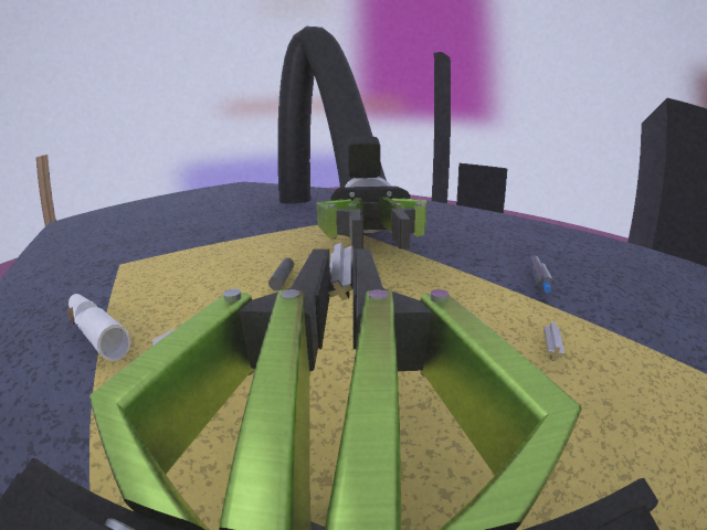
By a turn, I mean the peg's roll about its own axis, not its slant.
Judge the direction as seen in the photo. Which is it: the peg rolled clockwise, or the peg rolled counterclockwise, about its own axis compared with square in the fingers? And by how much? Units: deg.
24° counterclockwise
